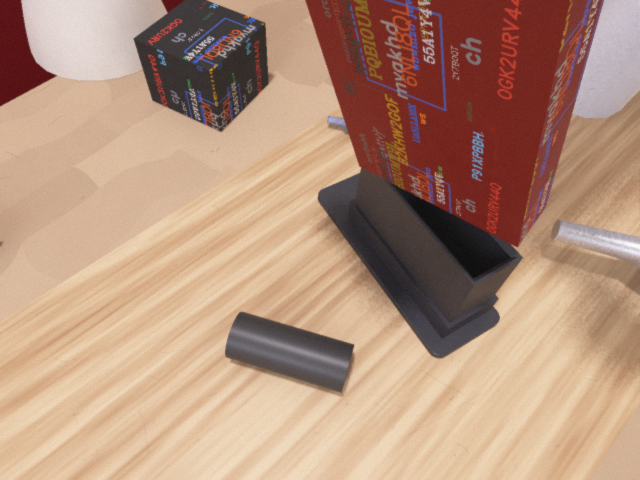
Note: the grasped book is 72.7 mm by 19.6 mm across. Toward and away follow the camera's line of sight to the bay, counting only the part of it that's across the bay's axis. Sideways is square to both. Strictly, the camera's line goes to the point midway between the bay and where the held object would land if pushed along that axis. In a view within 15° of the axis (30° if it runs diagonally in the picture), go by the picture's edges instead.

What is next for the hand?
Swing the grasped book's rear end 13.5° right and 12.7° to the far side, pivoting on its tip. Turn it 19.0° clockwise, as seen from its rear end. Shift the grasped book 0.77 cm to the far side. Then guide it straight in.
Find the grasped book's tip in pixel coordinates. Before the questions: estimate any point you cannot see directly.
[445, 186]
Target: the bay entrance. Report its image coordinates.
[437, 202]
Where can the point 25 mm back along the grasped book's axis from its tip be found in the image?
[442, 148]
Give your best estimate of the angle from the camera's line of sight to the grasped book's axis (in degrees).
32.9
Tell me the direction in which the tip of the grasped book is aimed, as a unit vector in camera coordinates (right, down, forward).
[0.26, 0.45, 0.85]
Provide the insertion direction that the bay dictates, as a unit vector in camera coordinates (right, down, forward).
[-0.05, 0.55, 0.83]
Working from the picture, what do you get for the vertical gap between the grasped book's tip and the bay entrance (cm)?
1.94
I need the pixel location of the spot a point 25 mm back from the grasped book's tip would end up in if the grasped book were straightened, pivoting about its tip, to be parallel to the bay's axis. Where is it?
[463, 141]
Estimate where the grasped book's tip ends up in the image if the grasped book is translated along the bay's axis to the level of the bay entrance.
[433, 215]
